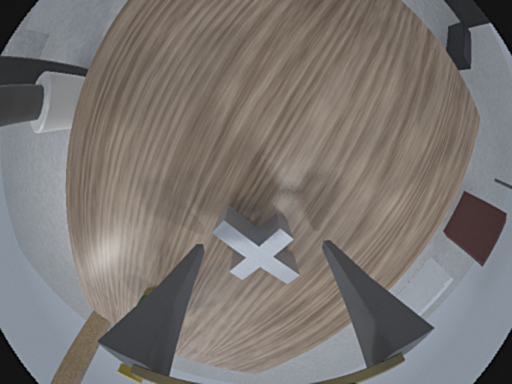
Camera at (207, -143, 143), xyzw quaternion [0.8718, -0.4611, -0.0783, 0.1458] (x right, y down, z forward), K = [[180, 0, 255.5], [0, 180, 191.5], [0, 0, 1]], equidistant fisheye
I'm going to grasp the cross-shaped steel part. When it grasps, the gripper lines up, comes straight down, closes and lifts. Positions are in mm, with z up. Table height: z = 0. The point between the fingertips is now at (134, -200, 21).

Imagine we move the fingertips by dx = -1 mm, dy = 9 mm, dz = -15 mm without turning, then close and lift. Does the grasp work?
Yes

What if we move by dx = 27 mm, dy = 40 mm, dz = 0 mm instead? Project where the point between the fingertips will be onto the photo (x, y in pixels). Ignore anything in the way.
(240, 198)
